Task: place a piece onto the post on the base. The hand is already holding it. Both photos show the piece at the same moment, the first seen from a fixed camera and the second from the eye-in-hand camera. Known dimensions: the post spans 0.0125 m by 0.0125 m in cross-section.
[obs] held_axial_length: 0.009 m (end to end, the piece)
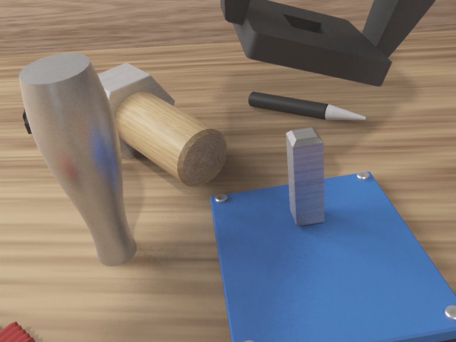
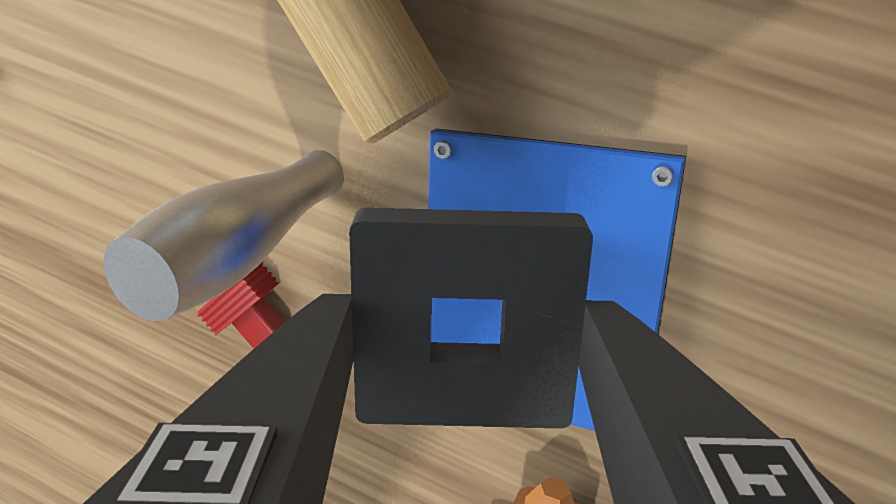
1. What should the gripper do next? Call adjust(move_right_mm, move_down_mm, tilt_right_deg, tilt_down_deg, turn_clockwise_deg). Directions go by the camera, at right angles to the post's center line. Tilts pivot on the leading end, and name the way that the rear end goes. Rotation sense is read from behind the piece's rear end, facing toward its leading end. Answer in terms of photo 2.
adjust(-0.9, 5.8, -21, -3, 0)
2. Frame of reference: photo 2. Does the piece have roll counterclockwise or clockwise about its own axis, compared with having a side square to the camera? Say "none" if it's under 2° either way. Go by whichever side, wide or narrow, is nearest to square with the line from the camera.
clockwise
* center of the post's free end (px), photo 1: x=304, y=133
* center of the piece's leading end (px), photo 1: x=299, y=47
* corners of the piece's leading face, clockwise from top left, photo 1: x=228, y=13, x=339, y=39, x=383, y=88, x=246, y=58
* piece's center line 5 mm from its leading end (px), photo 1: x=303, y=35
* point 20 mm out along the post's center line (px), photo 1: x=302, y=87
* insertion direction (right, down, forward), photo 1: [0.11, 0.84, 0.53]
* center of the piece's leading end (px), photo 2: x=466, y=312
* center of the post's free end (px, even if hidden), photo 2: x=504, y=283
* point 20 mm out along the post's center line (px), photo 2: x=481, y=311
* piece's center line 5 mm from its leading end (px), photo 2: x=467, y=323
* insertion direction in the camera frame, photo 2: [0.36, -0.32, 0.88]
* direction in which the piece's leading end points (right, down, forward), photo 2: [0.01, -0.39, 0.92]
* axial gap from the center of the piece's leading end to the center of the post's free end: 33.6 mm
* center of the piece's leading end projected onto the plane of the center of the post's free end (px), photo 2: x=508, y=264
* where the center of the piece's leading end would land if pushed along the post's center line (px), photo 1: x=302, y=126
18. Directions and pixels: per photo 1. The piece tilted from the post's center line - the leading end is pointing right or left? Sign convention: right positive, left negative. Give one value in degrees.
-21.0
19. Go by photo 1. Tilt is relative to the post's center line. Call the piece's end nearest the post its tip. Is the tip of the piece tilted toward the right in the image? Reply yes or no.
no
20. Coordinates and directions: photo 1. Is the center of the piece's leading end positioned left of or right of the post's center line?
left
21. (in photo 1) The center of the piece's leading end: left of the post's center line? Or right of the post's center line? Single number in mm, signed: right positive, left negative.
-0.6
